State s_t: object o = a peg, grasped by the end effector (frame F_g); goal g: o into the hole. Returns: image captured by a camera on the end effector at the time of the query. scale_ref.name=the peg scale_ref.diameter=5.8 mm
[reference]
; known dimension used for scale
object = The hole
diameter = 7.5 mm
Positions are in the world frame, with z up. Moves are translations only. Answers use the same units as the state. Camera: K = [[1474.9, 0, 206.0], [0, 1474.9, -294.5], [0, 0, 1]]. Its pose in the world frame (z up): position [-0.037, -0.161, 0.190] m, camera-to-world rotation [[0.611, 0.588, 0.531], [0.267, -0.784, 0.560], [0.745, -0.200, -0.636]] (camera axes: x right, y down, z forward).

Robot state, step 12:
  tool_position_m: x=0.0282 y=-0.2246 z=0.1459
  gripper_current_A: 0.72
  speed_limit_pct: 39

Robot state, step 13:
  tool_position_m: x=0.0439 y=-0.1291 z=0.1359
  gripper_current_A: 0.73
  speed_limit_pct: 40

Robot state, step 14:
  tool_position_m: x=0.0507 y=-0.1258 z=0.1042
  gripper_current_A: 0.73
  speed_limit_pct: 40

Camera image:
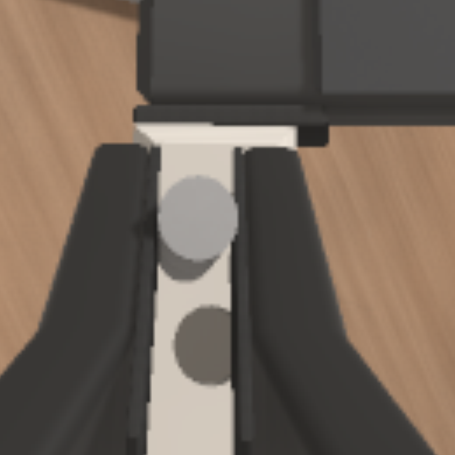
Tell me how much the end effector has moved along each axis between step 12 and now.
x=0.0225 y=0.0988 z=-0.0417

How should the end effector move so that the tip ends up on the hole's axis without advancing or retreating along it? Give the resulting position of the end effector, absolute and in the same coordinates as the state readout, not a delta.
x=0.0552 y=-0.1332 z=0.1067
